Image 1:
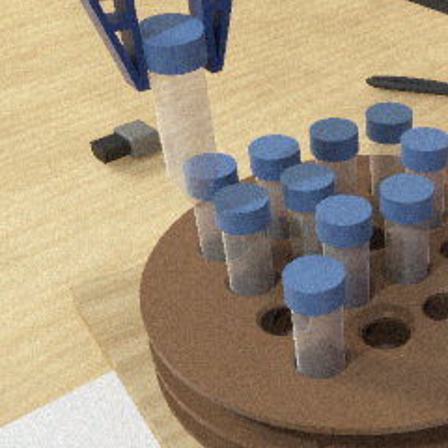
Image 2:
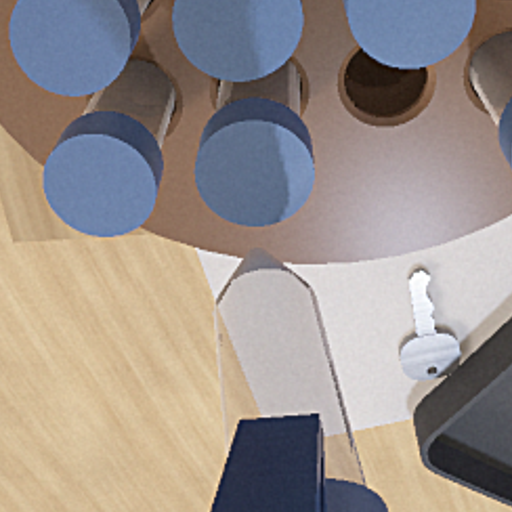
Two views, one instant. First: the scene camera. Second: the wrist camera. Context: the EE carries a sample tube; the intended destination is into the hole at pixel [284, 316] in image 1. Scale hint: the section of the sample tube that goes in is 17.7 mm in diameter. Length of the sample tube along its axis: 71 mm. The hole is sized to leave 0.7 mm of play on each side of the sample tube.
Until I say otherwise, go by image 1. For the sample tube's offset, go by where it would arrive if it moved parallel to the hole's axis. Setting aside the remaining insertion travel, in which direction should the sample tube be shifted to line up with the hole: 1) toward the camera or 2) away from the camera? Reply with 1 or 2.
1

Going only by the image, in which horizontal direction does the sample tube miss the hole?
Leftward

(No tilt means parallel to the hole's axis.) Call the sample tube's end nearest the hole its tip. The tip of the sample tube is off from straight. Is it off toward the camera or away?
away

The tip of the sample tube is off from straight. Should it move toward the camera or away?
toward

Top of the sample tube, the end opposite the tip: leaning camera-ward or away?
Camera-ward
